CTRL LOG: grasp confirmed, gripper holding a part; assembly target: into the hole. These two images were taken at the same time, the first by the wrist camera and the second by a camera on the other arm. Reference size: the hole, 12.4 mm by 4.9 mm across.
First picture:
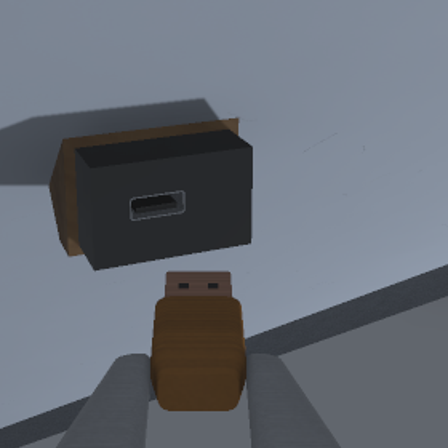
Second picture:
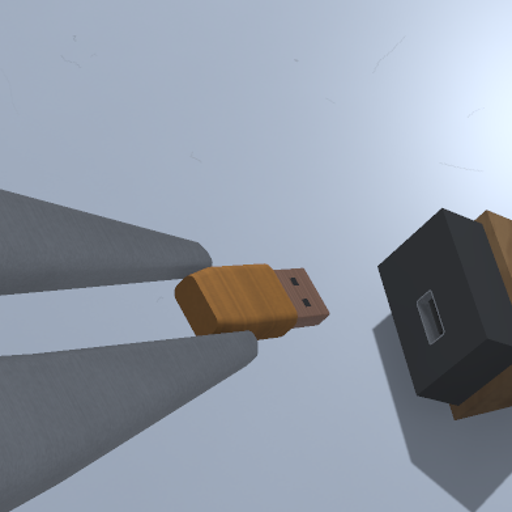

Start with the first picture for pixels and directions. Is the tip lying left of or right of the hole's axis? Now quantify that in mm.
Left, 4.6 mm
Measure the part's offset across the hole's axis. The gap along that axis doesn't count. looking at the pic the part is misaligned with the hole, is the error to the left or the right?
to the left
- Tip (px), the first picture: (198, 281)
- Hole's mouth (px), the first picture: (157, 205)
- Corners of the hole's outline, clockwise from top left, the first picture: (131, 199), (183, 191), (183, 211), (131, 219)
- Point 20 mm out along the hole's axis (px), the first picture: (188, 241)
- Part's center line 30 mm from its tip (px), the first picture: (198, 376)
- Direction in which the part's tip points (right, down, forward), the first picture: [0.00, -0.31, 0.95]
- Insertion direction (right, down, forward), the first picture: [-0.36, -0.27, 0.89]
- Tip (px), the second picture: (311, 296)
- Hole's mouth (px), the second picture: (430, 317)
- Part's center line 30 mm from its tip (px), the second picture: (211, 306)
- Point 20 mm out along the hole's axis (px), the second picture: (367, 297)
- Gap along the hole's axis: 37.3 mm
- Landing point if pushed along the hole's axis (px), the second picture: (435, 333)
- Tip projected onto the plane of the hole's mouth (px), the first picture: (138, 208)
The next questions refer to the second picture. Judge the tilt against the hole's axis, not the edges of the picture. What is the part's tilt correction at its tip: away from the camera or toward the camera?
The tip needs 16° toward the camera.
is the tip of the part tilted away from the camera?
yes
